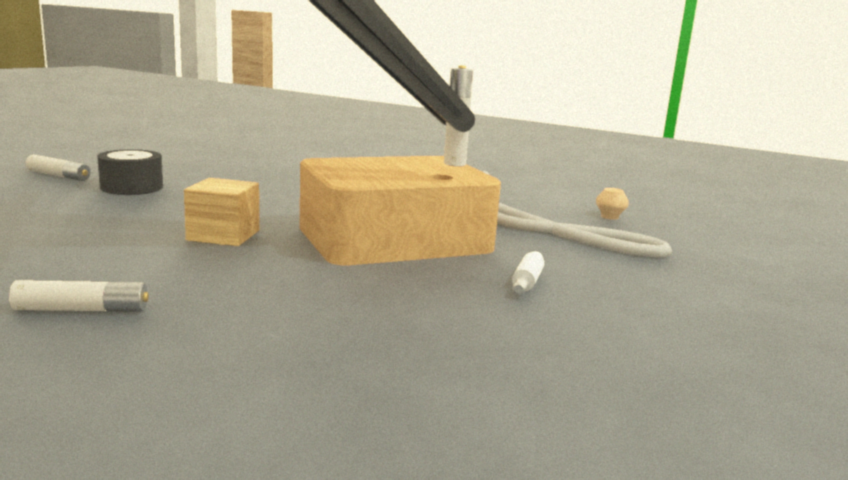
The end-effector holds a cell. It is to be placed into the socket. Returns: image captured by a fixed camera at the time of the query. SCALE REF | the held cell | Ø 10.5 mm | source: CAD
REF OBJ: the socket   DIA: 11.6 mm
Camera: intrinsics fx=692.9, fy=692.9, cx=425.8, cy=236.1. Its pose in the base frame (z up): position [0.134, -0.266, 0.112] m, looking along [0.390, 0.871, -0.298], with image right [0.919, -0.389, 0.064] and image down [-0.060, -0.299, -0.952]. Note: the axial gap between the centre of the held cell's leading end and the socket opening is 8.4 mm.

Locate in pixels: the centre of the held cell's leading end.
(454, 164)

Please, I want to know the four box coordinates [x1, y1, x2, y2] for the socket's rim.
[429, 174, 453, 179]

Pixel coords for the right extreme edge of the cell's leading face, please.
(465, 165)

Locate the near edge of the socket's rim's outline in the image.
(441, 179)

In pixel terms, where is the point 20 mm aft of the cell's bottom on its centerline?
(457, 121)

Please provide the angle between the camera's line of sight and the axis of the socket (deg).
78

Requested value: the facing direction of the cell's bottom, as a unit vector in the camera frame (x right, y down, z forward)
[-0.06, 0.95, 0.30]

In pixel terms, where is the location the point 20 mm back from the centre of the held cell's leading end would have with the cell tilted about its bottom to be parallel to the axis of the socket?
(457, 121)

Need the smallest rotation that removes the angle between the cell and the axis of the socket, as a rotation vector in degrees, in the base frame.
[0, 0, 0]

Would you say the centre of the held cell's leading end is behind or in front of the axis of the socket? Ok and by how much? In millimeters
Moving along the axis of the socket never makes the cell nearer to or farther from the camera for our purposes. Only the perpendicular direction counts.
Can't tell exactly from this view: somewhere between 14 mm in front and 4 mm in front. I'd look again from closer, or from another side.

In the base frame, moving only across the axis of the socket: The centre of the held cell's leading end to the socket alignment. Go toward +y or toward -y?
+y

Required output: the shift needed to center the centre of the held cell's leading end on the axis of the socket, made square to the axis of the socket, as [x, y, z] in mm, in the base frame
[-1.6, 9.9, 0.0]

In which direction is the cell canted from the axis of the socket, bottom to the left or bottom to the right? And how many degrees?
0 degrees

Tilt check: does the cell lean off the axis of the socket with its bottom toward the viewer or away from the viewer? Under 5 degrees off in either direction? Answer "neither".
neither

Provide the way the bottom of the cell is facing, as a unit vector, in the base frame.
[0.00, 0.00, -1.00]

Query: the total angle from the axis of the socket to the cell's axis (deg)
0
